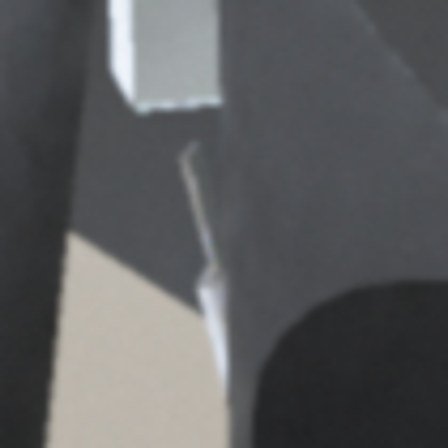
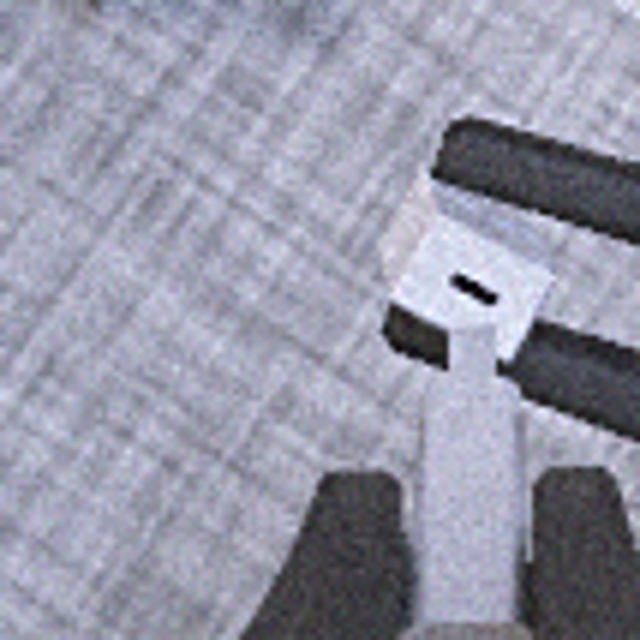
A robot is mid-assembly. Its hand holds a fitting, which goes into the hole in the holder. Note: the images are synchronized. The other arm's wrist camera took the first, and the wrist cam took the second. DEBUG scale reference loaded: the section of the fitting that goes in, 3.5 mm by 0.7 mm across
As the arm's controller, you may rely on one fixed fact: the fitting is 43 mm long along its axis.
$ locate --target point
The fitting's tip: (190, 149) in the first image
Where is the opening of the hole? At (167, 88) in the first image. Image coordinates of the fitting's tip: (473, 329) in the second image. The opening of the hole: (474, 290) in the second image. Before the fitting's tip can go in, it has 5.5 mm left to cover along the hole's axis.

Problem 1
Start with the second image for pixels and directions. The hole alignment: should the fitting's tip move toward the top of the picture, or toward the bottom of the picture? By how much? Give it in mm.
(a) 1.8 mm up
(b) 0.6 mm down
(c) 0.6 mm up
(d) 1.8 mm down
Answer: a
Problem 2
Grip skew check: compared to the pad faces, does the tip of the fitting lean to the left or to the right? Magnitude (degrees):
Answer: 0°
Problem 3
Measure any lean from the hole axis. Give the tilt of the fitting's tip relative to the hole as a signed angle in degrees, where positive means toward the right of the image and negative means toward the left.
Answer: +4°
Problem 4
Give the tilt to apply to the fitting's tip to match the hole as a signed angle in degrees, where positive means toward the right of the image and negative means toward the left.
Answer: -4°
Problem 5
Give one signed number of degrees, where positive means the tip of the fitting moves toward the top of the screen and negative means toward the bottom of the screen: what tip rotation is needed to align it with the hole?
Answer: -12
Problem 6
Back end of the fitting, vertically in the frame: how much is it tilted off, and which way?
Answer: 12°, down
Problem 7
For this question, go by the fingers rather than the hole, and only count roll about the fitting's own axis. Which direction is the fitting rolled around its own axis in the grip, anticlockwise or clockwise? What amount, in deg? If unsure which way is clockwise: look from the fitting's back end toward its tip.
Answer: Can't tell exactly from this view: somewhere between 24° clockwise and 7° anticlockwise. A closer look or another angle would help.
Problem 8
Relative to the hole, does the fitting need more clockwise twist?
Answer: Yes.
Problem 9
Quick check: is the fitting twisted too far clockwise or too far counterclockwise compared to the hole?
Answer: counterclockwise
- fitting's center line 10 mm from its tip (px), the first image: (218, 255)
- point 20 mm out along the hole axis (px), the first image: (174, 308)
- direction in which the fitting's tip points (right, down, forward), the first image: [-0.25, -0.96, -0.13]
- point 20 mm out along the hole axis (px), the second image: (494, 353)
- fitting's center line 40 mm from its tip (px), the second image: (467, 619)
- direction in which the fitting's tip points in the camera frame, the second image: [-0.01, -0.46, 0.89]
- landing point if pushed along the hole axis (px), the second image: (468, 312)
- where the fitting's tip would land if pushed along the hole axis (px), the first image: (188, 88)
